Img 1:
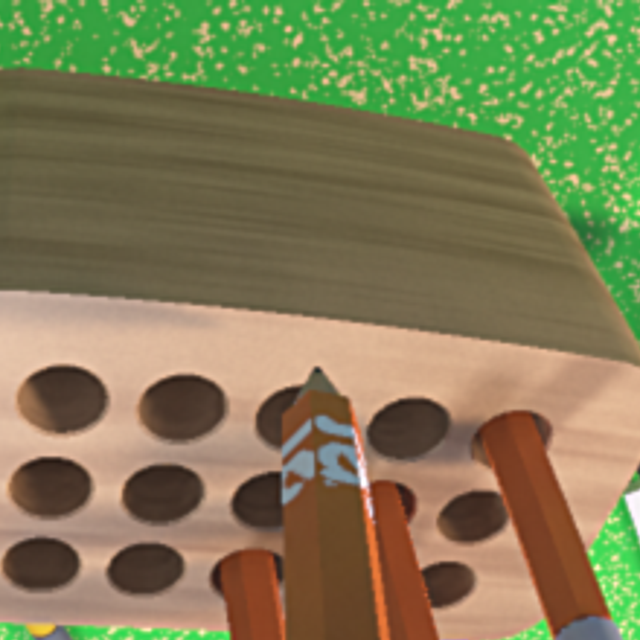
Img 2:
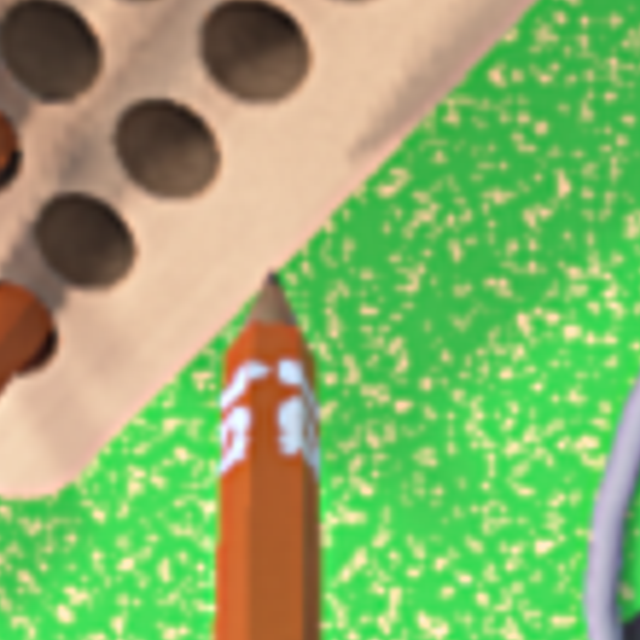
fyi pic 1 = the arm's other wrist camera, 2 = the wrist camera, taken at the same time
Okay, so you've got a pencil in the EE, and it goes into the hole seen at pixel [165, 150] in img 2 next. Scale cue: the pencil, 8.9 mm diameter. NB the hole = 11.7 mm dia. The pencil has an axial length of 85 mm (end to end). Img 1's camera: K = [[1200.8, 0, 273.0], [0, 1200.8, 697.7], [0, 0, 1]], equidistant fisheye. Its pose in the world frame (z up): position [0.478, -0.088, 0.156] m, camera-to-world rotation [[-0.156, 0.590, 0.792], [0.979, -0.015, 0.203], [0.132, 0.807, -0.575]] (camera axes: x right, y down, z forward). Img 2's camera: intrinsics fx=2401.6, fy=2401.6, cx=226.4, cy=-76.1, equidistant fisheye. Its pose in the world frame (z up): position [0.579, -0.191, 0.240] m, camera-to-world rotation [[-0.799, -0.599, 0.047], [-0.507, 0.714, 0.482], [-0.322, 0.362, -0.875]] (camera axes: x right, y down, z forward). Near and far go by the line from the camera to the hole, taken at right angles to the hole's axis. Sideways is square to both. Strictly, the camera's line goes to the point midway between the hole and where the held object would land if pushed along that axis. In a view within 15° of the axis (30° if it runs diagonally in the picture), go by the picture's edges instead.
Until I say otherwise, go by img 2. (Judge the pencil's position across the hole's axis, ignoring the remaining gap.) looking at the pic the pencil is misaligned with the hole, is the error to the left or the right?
to the right
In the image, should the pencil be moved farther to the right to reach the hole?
No
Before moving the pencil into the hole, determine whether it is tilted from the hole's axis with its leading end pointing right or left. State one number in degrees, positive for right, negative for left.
-15.0
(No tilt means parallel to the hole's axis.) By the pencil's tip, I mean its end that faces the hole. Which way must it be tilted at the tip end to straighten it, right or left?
right
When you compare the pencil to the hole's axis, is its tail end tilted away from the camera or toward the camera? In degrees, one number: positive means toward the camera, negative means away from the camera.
9.5
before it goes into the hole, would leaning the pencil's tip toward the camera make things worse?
no
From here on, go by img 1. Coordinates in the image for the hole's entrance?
(298, 419)
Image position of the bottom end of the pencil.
(316, 369)
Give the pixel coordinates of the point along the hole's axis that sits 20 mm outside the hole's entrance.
(322, 525)
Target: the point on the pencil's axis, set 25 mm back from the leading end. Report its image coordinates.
(324, 463)
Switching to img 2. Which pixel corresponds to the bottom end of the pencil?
(271, 274)
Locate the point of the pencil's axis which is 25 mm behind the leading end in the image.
(270, 412)
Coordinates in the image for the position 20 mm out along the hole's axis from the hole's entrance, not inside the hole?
(94, 242)
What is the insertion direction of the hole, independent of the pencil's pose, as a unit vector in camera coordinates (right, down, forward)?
[0.32, -0.36, 0.87]
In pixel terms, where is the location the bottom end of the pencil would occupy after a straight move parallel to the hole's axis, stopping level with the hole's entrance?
(298, 231)
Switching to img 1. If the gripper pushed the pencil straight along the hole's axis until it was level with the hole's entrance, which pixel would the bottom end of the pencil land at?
(305, 325)
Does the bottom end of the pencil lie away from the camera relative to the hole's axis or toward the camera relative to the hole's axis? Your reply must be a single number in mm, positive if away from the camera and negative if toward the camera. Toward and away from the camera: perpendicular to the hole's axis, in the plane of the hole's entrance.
-15.6
